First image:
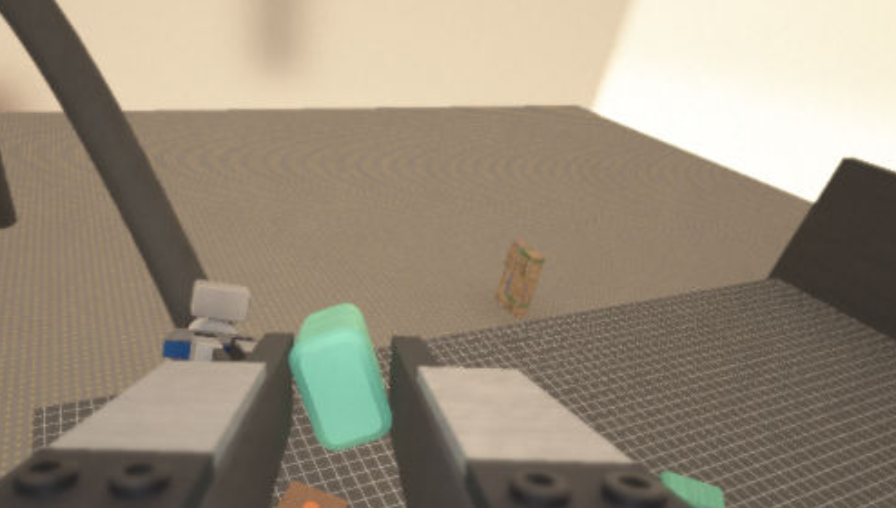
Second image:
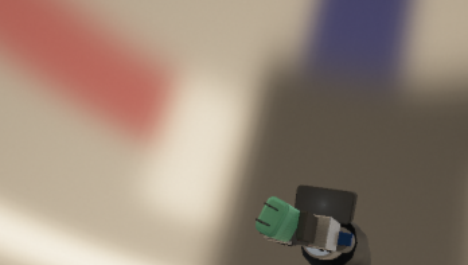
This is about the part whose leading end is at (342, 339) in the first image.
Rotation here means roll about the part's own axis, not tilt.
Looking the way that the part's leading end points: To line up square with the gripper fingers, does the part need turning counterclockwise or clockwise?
Clockwise
